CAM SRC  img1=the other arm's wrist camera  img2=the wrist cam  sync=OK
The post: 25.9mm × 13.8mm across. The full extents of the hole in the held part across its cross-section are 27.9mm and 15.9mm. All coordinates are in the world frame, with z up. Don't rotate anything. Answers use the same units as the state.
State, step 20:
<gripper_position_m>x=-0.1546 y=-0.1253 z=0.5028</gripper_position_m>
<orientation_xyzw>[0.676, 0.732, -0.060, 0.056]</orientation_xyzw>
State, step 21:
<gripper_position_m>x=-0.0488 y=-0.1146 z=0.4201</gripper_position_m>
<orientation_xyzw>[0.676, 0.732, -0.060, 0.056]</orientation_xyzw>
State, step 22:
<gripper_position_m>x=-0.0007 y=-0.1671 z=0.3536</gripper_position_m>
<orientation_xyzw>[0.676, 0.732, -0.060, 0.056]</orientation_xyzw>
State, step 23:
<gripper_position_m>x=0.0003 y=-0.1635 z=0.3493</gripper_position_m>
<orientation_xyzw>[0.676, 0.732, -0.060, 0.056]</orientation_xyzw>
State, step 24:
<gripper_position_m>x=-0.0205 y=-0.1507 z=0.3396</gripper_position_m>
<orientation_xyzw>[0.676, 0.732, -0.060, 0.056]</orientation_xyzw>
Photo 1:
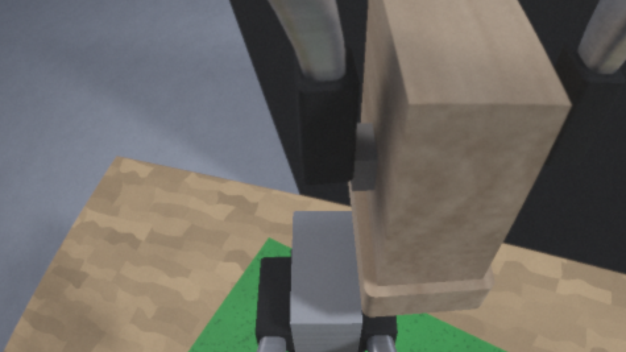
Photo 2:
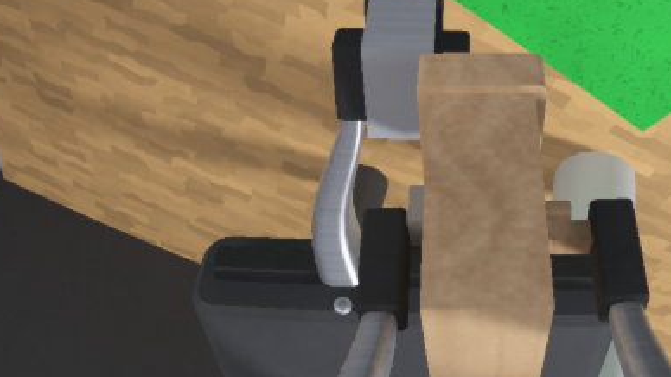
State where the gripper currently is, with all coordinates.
x=-0.0205 y=-0.1507 z=0.3396
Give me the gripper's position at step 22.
x=-0.0007 y=-0.1671 z=0.3536
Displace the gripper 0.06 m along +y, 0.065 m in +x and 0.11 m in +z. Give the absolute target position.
x=0.0445 y=-0.0907 z=0.4496
